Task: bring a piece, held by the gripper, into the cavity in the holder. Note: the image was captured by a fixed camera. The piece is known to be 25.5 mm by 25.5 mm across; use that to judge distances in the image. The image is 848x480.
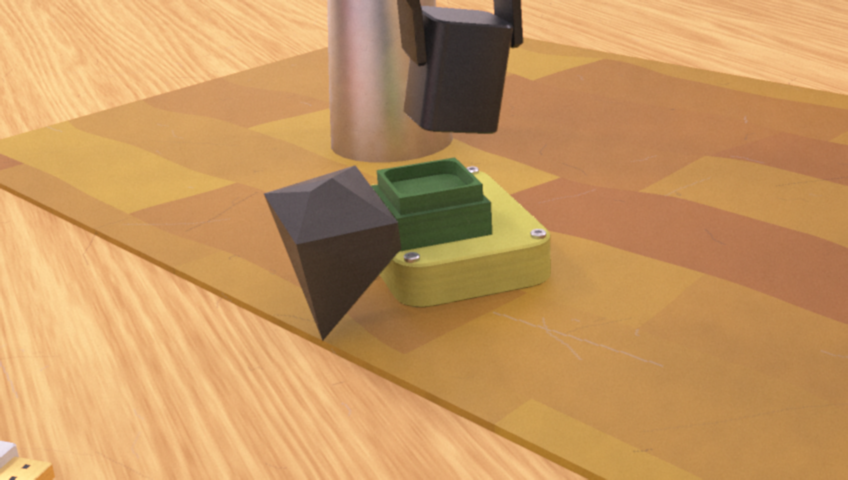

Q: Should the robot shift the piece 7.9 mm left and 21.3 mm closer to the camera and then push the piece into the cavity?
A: Not yet. That move goes the wrong way. Swing the piece's tail end 11° left and 4° closer to the camera, pivoting on its bottom. Shift the piece 7.9 mm left and 21.3 mm farther from the camera. Then push it straight in.

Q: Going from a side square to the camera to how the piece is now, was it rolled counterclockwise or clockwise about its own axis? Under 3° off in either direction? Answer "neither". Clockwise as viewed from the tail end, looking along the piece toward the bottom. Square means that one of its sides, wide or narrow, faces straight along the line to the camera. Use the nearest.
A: Counterclockwise

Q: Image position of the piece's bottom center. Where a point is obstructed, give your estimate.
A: (449, 122)

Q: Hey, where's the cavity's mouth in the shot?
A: (428, 176)

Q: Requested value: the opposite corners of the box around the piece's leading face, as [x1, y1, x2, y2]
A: [402, 110, 498, 134]

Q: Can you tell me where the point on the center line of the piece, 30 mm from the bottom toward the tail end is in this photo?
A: (462, 27)

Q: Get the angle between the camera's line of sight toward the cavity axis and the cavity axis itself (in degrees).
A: 69°

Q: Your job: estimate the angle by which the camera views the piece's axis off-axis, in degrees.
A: 76°

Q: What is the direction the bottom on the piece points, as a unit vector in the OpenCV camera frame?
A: [-0.13, 0.93, 0.34]

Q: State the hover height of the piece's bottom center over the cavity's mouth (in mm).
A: 25.9 mm

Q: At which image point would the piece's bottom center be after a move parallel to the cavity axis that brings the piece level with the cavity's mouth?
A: (453, 198)
